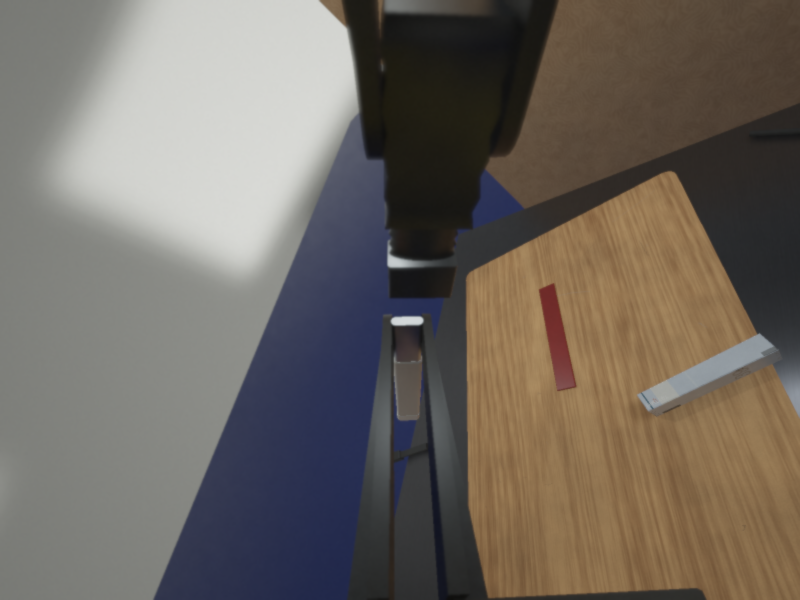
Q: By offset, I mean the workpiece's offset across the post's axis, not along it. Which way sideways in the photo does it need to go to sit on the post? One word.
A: left

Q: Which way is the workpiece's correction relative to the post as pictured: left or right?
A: Left

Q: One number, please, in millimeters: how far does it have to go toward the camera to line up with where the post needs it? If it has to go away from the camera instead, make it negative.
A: -3.1 mm

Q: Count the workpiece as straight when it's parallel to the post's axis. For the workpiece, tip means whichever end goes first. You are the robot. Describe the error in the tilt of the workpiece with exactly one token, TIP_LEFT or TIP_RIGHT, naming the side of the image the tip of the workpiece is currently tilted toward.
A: TIP_LEFT
